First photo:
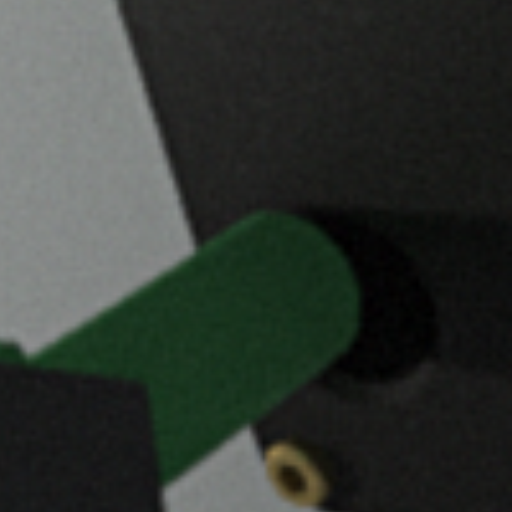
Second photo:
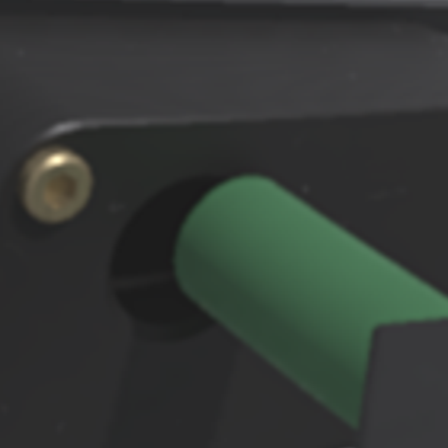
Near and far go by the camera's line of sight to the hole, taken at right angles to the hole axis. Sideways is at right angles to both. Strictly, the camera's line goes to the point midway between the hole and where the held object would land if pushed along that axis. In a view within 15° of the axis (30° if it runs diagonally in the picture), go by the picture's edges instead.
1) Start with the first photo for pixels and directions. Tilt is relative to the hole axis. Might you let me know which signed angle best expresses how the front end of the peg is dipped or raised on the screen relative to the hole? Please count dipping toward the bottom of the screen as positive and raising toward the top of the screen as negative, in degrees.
+2°
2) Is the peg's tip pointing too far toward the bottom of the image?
Yes
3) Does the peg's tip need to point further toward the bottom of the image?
No
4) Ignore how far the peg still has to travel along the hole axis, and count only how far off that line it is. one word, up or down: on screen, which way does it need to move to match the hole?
down
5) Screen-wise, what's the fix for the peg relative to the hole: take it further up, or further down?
Take it further down on the screen.
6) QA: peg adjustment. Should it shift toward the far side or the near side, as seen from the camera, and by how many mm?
Near side, 0.9 mm
